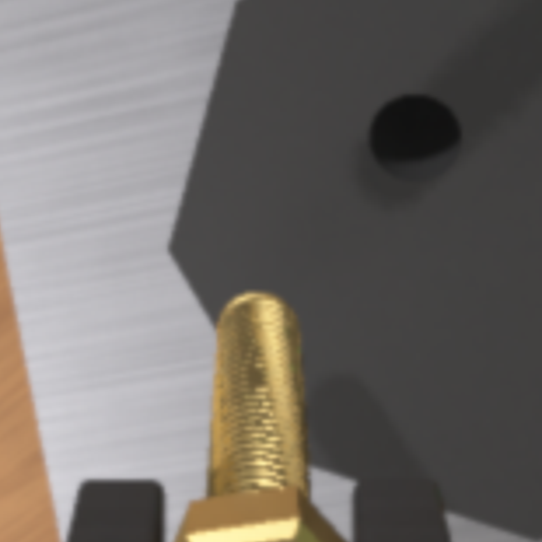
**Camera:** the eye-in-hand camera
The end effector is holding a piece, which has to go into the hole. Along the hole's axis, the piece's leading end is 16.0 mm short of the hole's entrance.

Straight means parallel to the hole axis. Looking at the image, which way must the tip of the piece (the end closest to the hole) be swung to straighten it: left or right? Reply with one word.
right
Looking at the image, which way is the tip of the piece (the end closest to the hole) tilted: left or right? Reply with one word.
left
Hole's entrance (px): [415, 138]
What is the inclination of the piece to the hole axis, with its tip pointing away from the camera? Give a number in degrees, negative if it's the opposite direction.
+7.7
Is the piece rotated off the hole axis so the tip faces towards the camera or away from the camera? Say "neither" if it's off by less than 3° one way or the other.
Away
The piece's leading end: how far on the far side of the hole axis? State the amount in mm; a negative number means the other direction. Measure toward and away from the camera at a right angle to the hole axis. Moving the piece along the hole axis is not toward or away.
+28.9
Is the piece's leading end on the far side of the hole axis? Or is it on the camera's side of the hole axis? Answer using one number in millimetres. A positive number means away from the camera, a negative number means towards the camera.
+28.9
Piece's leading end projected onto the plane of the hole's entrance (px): [276, 284]
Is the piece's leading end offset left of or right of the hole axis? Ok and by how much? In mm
Left, 12.6 mm
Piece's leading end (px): [258, 329]
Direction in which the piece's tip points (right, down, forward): [0.00, -0.32, 0.95]
